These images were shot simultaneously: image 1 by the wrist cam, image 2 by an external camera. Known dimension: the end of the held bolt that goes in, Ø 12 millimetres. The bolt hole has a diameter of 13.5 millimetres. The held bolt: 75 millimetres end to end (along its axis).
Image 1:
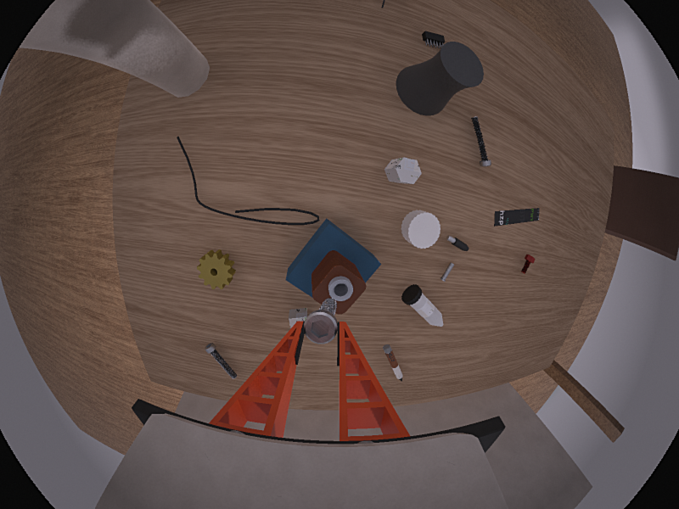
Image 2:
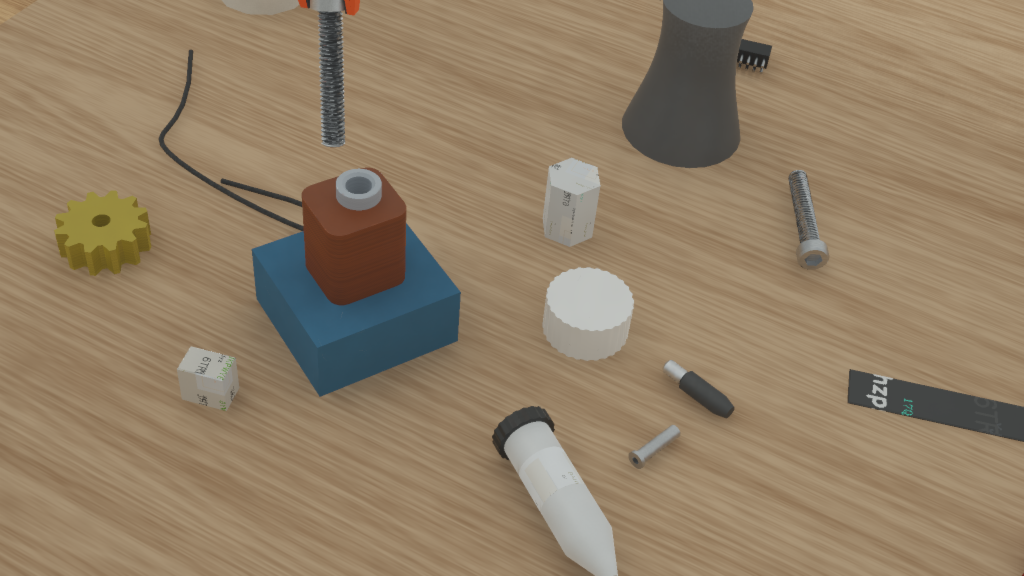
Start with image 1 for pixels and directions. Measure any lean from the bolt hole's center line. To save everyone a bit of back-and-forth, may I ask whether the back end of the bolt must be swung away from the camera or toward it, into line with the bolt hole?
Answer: Away
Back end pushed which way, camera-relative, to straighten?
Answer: Away from the camera.
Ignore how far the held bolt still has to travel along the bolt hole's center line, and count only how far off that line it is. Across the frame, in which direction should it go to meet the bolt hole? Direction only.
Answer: right
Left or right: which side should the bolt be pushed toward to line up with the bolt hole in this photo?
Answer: right
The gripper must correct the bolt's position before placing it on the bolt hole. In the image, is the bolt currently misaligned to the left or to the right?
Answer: To the left
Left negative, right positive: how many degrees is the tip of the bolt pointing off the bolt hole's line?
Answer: 4.7°
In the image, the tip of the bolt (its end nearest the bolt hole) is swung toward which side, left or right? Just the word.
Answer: right
